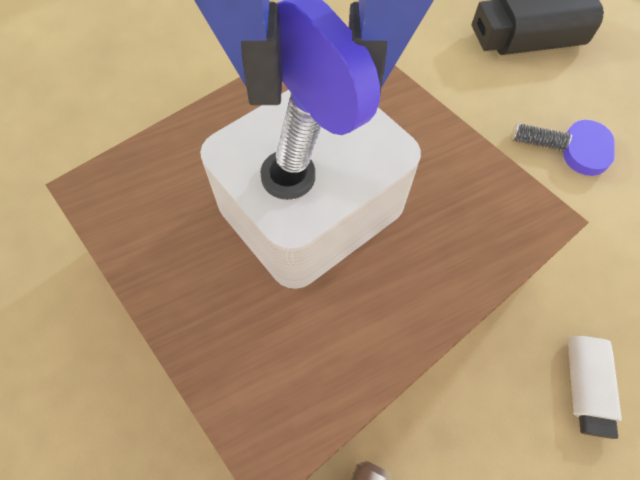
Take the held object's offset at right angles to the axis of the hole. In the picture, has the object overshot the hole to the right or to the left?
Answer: It has overshot to the right.
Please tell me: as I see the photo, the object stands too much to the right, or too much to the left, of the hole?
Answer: Too much to the right
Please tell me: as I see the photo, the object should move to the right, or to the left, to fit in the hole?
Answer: To the left
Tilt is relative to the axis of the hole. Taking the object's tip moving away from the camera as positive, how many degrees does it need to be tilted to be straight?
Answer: -5°
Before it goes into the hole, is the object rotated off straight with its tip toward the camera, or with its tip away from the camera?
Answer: It's rotated with its tip away from the camera.
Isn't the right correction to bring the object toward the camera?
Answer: Yes
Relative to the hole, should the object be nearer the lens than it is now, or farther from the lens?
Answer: Nearer
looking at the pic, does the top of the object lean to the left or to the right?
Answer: right
